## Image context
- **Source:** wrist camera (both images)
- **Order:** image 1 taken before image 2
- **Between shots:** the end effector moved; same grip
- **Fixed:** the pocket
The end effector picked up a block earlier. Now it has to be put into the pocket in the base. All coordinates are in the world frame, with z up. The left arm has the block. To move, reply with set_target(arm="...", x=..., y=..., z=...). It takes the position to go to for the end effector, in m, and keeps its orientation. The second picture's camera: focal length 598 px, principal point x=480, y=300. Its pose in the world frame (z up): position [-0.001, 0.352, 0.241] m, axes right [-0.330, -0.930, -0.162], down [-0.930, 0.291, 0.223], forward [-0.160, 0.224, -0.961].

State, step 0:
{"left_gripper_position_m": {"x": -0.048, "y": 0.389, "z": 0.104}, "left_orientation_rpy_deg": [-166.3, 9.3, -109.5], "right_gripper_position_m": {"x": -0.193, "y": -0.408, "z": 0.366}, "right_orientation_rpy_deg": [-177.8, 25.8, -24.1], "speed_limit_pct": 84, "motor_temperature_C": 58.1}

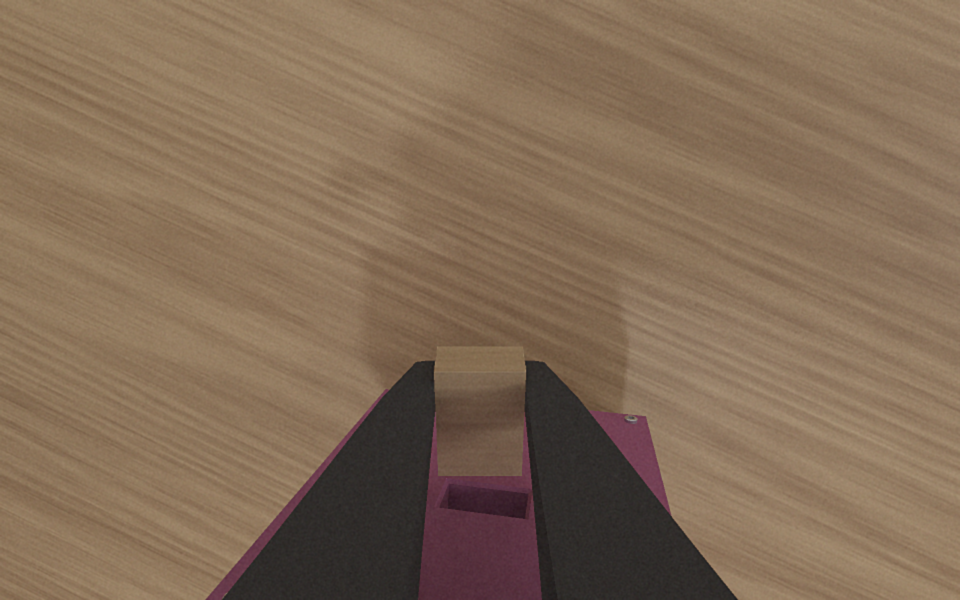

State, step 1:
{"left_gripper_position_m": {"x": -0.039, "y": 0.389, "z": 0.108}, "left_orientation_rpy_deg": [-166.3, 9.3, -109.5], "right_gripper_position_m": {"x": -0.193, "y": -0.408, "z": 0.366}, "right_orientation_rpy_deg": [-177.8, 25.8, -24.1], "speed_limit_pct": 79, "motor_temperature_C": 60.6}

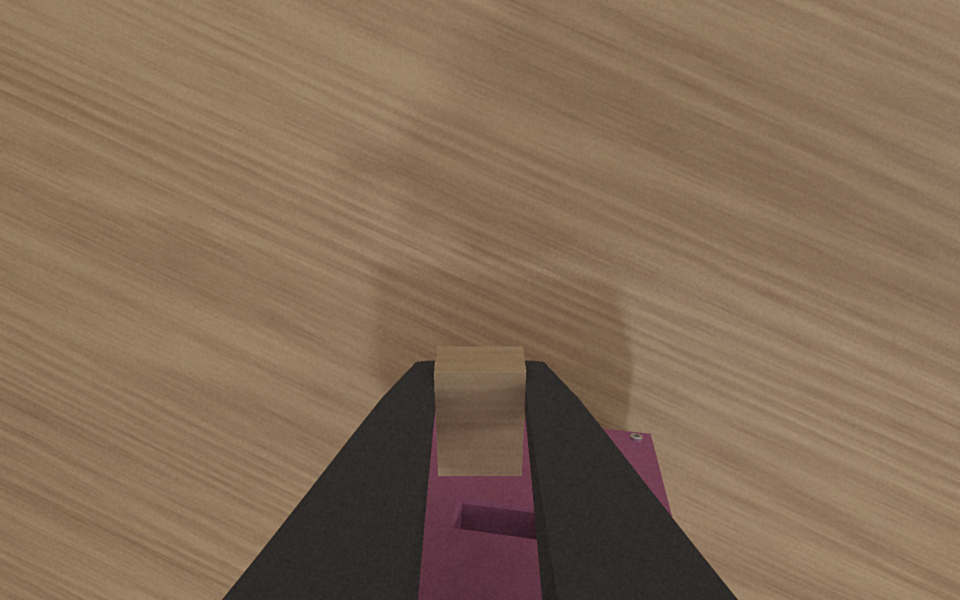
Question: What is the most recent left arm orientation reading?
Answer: [-166.3, 9.3, -109.5]
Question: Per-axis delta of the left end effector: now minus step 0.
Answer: {"x": 0.009, "y": 0.000, "z": 0.004}
